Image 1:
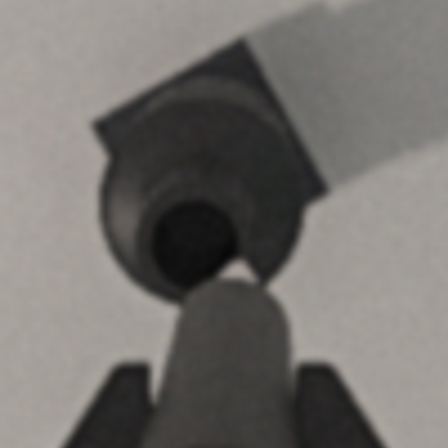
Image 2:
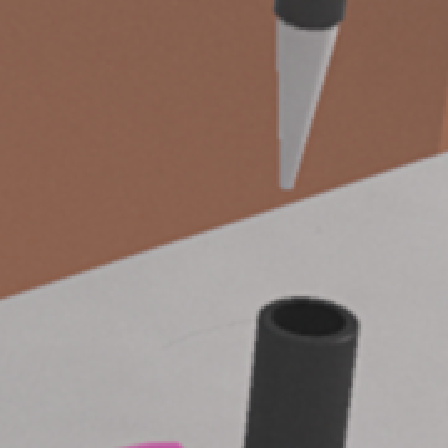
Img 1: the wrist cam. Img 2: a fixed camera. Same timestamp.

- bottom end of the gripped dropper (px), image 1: (238, 270)
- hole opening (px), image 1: (194, 244)
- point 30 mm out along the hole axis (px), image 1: (185, 294)
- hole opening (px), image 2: (308, 319)
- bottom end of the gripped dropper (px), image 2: (286, 186)
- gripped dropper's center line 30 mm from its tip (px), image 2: (308, 16)
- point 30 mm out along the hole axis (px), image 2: (327, 155)
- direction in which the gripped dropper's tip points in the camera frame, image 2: [-0.03, 0.88, 0.48]
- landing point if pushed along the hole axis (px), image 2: (271, 320)
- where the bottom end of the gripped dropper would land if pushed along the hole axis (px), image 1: (238, 232)
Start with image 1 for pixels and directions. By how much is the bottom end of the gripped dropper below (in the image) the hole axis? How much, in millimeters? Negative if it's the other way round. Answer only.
-1.7
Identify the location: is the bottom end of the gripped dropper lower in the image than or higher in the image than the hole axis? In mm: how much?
higher, 1.7 mm
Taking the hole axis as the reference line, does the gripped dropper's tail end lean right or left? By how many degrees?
left, 1°
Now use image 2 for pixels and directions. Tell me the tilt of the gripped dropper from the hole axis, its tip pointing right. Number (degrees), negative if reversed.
-1
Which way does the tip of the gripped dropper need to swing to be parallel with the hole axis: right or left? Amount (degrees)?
right, 1°
